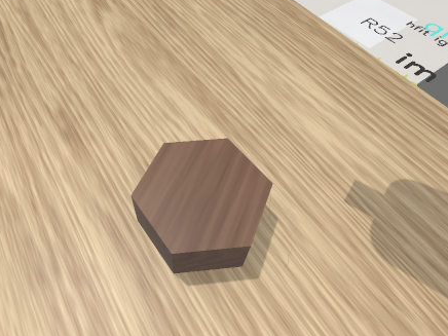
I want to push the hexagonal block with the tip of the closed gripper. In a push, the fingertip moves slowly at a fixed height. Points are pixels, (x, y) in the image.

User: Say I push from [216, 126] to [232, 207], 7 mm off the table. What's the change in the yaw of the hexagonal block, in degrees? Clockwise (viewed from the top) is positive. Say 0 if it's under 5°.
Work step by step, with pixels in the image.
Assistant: In the image, it goes mostly down.
The center of mass is at [201, 203]. Projected to the push's height, it's at [201, 209].
The push's line passes right of the center of mass.
Pushing down, right of the center of mass, turns it clockwise.
Answer: 37
